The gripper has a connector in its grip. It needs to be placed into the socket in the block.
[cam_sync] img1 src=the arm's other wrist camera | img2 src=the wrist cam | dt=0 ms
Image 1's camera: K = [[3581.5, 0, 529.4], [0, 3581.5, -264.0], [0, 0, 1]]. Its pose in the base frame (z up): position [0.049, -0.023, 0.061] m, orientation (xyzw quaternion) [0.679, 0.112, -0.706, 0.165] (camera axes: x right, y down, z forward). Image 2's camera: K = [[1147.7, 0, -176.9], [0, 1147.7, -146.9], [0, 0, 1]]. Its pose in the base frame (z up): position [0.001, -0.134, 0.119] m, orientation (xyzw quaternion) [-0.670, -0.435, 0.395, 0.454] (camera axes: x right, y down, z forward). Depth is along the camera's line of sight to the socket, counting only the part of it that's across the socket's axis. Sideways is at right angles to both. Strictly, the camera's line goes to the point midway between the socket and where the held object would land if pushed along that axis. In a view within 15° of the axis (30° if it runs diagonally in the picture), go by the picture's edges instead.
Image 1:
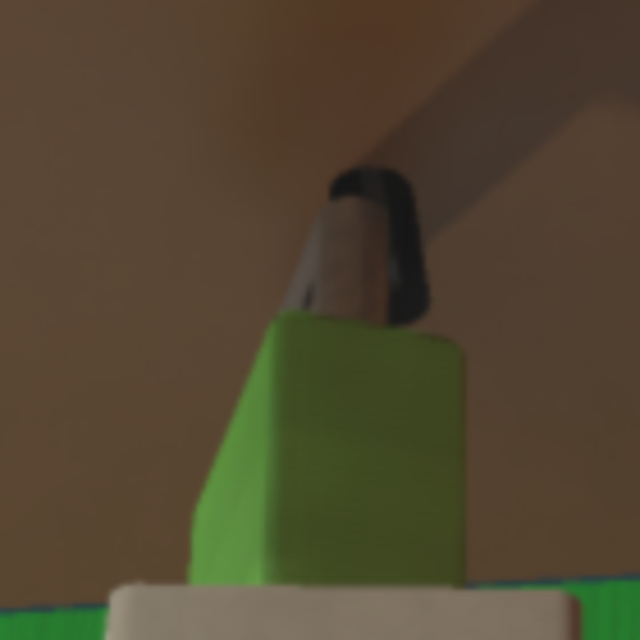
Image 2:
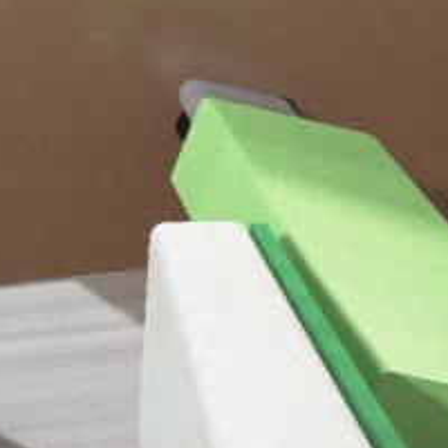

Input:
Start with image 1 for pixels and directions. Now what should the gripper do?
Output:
Turn the connector 22° anticlockwise, as seen from its tail end. Move the connector 1.7 mm to the right and 0.6 mm nearer to the camera. Then guide it straight in.
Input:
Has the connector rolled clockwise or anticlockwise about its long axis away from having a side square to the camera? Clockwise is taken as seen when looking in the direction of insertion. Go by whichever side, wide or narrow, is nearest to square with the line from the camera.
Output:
Clockwise
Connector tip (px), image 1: (331, 267)
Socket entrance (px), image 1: (380, 248)
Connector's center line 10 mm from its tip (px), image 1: (324, 495)
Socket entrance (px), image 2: (237, 120)
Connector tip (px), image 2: (233, 102)
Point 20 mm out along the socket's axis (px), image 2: (360, 302)
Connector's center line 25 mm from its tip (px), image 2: (401, 351)
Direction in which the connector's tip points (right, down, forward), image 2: [0.00, -0.29, 0.96]
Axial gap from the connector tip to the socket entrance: 0.5 mm
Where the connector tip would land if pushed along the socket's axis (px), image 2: (231, 98)
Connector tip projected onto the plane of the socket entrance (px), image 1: (331, 257)
